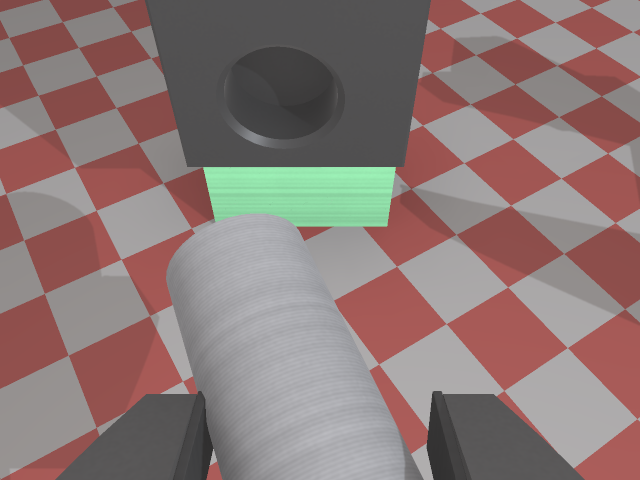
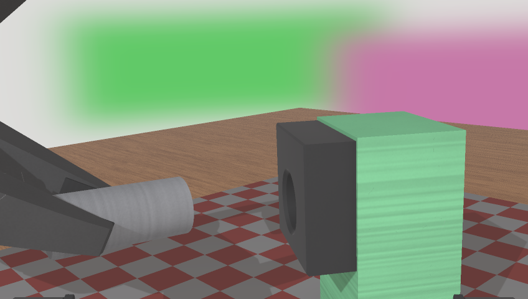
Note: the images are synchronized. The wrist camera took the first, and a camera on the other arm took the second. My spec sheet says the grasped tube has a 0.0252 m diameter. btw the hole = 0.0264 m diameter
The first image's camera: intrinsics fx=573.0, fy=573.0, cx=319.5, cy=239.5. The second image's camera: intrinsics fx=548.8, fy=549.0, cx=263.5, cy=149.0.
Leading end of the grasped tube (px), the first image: [237, 264]
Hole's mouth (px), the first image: [280, 101]
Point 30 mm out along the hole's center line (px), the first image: [274, 198]
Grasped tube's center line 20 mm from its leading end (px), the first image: [274, 358]
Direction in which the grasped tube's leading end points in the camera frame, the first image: [-0.37, -0.71, 0.59]
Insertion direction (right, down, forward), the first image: [0.00, -0.79, 0.62]
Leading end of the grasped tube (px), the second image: [182, 204]
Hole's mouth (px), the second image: [289, 201]
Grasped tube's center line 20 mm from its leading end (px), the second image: [138, 212]
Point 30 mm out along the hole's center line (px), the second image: [221, 207]
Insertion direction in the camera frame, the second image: [0.99, -0.07, 0.16]
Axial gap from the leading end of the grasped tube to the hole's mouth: 47.0 mm
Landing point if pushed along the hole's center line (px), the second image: [286, 195]
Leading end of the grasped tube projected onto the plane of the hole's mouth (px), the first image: [255, 97]
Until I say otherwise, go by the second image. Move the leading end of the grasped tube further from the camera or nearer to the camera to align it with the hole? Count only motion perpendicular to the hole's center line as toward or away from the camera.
Nearer
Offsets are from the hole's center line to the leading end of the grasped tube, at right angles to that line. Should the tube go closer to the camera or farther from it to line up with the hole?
Closer
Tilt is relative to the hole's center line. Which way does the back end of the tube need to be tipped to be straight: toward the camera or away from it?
The back end needs to be tipped away from the camera.
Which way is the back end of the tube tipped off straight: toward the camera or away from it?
The back end is tipped toward the camera.
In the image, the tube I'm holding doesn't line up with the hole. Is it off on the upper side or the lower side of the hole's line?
upper
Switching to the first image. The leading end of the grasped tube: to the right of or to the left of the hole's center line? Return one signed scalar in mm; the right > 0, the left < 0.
-5.8
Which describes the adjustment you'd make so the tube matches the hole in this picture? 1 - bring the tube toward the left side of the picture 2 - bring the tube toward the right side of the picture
2
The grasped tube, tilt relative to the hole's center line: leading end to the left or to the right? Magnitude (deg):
21.5° left
